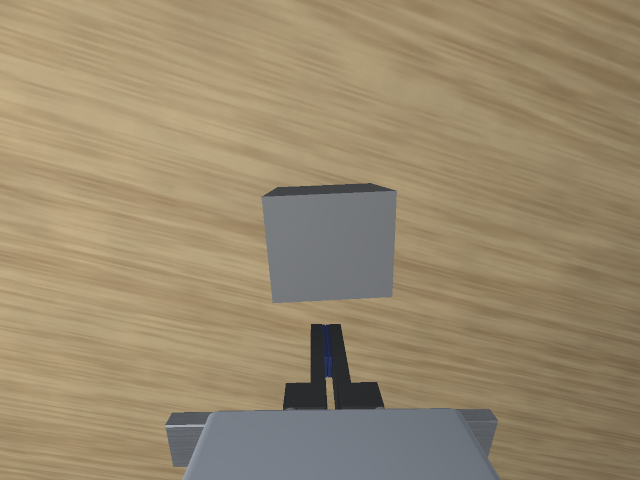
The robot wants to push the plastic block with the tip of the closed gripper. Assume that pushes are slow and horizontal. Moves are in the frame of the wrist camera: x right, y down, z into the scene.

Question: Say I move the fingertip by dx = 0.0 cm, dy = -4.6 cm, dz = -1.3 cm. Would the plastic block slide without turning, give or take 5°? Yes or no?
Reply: Yes

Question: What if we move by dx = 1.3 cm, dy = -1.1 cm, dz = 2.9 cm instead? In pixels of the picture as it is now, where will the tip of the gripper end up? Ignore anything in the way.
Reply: [342, 305]

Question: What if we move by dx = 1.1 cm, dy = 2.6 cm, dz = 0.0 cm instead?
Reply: [342, 373]

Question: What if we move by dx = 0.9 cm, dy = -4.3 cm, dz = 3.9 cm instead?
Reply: [335, 261]

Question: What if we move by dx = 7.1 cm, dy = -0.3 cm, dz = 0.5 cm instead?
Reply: [430, 325]

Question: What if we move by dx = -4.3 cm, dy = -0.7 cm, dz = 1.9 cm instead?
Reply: [265, 313]

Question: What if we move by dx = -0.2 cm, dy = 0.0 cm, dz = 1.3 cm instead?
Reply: [322, 326]

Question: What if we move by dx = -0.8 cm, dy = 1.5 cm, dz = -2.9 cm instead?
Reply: [311, 378]
